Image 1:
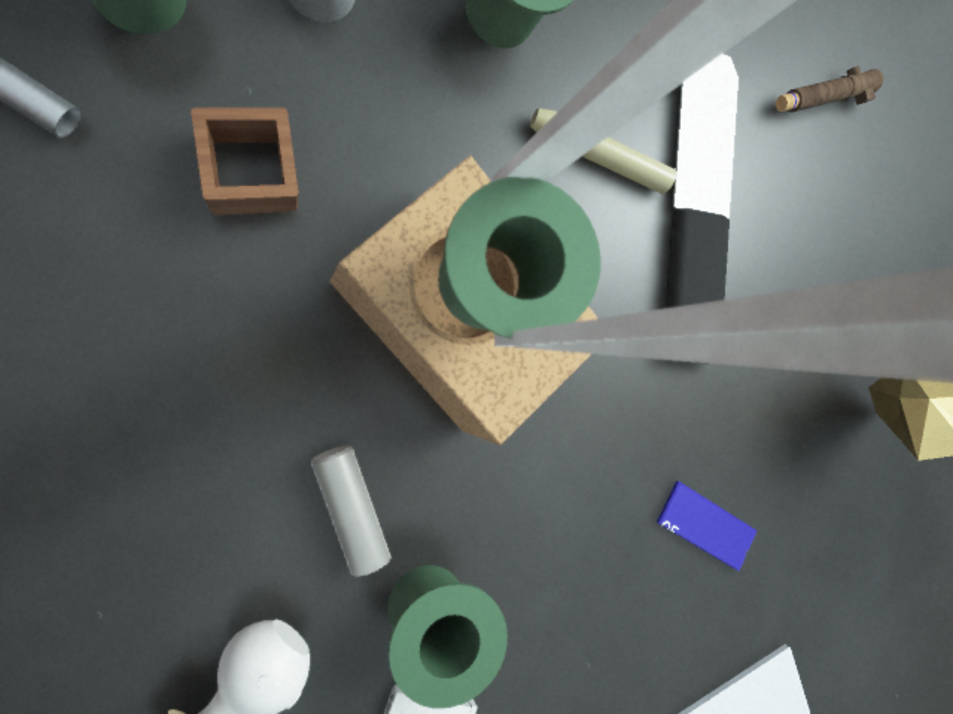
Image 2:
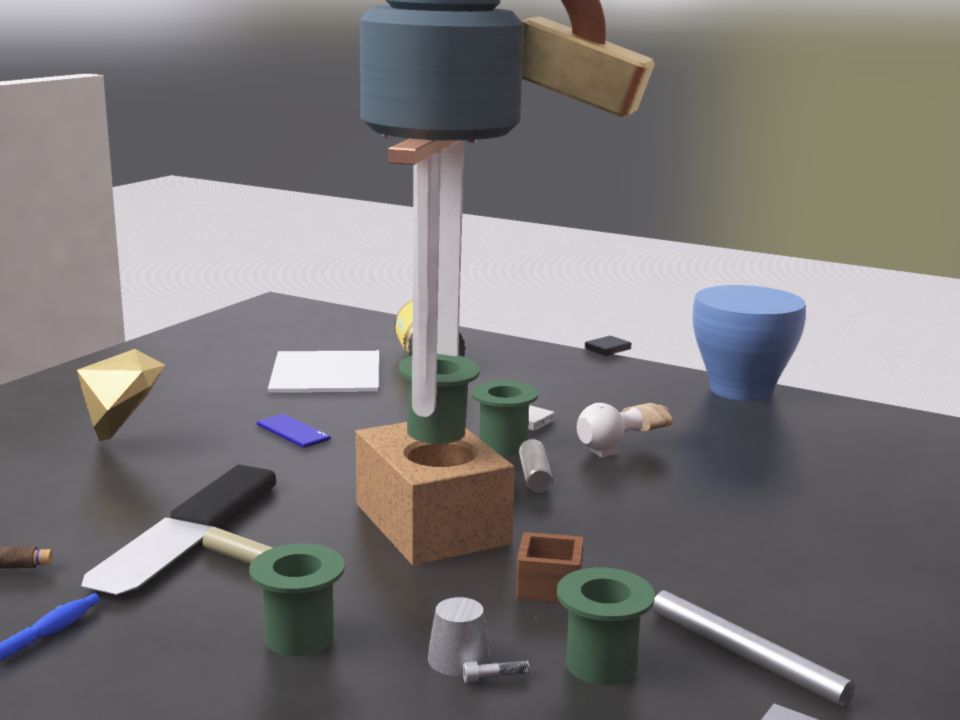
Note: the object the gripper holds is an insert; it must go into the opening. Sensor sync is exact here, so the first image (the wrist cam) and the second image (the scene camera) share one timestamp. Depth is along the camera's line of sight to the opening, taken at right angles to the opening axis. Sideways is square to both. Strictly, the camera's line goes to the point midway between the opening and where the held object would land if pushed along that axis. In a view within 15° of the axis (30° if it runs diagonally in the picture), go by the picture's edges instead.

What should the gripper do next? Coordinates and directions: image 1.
Swing the insert's tail end 2° toward the bottom of the picture and 2° away from the viewer, pivoting on its leading end. Move the insert 2.1 mm toward the viewer. Then guide it straight in.
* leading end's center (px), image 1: [486, 280]
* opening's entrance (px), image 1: [467, 285]
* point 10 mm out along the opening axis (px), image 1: [478, 280]
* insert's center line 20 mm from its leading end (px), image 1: [509, 267]
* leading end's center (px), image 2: [436, 431]
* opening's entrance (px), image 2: [440, 452]
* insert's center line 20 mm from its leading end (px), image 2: [438, 391]
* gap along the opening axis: 9.7 mm
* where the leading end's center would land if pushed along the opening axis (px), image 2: [436, 451]
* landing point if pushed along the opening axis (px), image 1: [475, 285]
